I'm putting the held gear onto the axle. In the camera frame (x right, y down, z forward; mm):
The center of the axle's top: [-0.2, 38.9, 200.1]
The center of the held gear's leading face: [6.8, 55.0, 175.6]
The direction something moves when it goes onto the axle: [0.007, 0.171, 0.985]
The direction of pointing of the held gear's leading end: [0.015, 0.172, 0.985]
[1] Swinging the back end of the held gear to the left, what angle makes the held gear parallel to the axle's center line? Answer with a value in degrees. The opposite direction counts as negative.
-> 0
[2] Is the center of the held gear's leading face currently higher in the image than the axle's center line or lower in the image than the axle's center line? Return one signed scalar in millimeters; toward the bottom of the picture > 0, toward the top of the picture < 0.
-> 20
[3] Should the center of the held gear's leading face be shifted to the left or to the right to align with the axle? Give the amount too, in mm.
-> 7 mm left
